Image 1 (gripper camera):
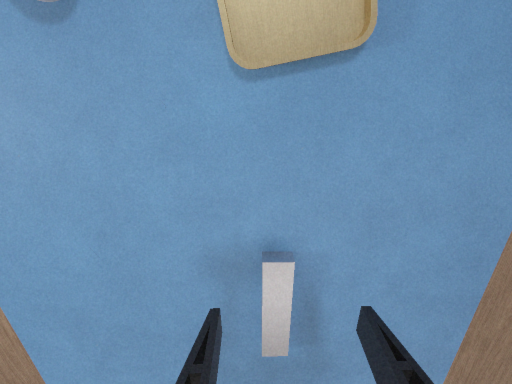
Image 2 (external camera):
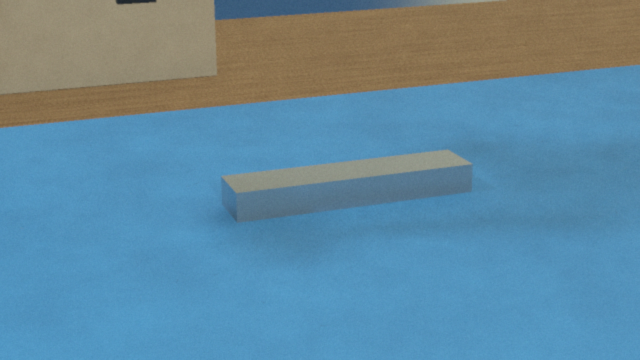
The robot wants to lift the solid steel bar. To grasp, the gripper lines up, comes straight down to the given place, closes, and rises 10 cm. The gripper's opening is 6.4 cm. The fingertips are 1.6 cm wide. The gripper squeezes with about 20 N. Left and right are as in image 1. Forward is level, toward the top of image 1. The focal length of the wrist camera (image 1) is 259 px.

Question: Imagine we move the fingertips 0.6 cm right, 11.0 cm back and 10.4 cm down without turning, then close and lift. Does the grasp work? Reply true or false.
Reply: true

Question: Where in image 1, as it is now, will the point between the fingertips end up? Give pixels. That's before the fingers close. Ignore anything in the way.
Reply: [276, 308]
